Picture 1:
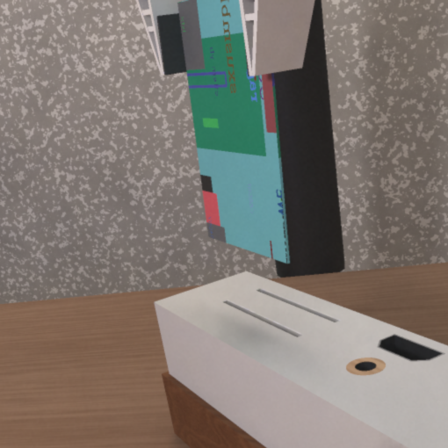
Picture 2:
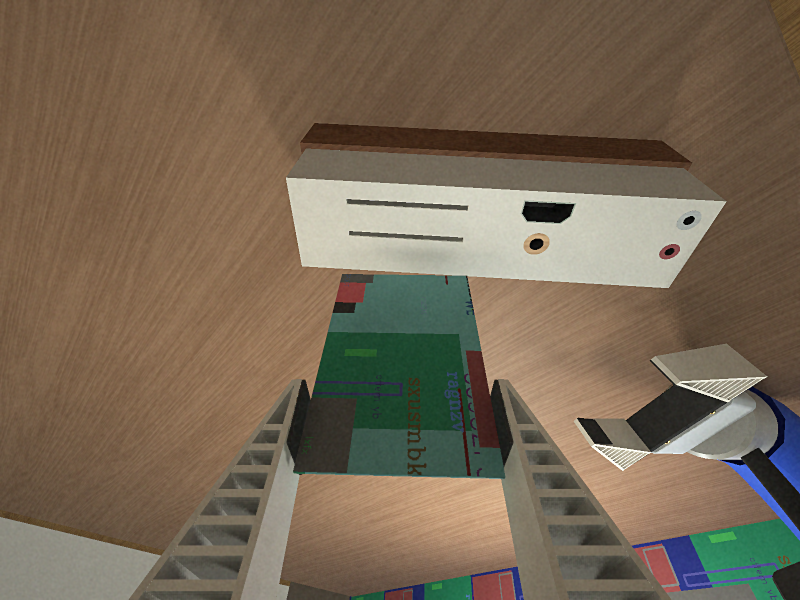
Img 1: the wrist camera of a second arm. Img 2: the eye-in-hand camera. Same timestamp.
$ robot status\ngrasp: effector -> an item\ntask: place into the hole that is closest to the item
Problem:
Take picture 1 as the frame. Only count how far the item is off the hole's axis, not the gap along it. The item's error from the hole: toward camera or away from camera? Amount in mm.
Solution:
Toward camera, 1.7 mm.
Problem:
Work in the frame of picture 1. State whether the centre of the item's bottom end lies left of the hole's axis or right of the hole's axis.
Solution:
Left
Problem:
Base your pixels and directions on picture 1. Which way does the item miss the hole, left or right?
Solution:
left
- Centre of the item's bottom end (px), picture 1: (245, 249)
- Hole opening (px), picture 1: (259, 316)
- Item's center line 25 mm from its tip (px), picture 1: (238, 182)
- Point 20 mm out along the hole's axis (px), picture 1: (251, 268)
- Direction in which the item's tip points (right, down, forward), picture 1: [0.13, 0.91, 0.40]
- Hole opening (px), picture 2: (405, 236)
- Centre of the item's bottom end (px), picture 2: (404, 275)
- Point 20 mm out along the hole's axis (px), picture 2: (403, 260)
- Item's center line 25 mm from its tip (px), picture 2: (403, 314)
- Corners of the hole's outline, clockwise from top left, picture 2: (348, 231), (462, 237), (462, 241), (349, 235)
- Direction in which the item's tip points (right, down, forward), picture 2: [0.03, -0.64, 0.76]
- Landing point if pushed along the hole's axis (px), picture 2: (407, 239)
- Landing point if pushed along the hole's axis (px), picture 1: (256, 318)
